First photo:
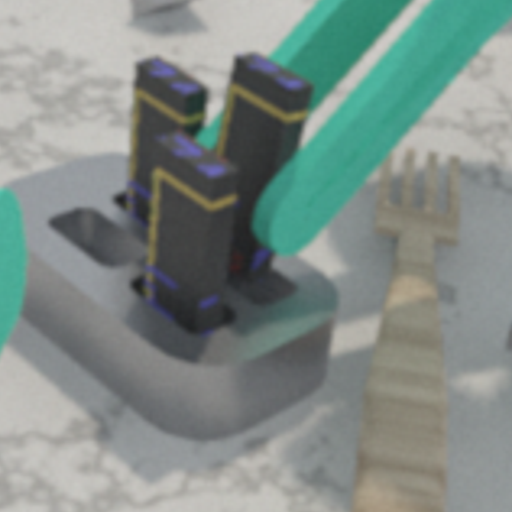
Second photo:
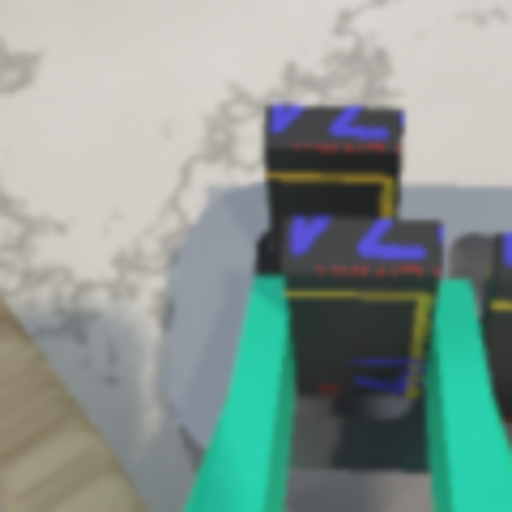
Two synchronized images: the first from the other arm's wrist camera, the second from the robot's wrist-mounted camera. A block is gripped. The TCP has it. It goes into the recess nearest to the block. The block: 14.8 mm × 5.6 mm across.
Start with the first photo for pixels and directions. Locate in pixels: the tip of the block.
[232, 260]

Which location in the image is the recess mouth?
[245, 272]

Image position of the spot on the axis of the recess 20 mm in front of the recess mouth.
[257, 178]

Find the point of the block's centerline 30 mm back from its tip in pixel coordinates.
[264, 113]

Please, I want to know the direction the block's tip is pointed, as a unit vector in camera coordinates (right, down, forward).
[-0.23, 0.85, 0.47]

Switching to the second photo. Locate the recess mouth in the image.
[329, 374]

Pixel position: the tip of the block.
[360, 373]

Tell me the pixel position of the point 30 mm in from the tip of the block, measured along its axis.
[362, 279]

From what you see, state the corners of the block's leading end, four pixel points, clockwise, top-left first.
[299, 351], [422, 353], [422, 397], [297, 395]

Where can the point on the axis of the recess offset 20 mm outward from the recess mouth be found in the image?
[328, 295]

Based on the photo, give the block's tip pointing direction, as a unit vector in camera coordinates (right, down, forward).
[0.01, 0.33, 0.94]

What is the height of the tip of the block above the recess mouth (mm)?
0.5 mm

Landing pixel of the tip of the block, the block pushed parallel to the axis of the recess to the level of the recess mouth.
[360, 375]

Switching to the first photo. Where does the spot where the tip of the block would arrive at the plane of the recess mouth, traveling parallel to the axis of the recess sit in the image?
[232, 263]

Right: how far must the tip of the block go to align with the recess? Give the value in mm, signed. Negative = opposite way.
2.6

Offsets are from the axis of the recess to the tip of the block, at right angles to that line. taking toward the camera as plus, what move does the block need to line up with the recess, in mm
+2.5 mm

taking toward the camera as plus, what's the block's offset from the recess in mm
-2.5 mm

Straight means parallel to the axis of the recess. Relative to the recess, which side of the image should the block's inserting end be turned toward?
Right

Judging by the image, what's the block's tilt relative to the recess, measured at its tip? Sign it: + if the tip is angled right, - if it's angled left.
-5°

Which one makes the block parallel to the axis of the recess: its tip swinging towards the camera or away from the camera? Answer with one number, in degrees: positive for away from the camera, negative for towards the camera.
5

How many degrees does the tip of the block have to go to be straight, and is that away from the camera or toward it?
5°, away from the camera

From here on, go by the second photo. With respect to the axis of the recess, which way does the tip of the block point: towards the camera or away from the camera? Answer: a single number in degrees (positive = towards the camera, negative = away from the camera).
-7

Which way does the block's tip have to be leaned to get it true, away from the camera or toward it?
Toward
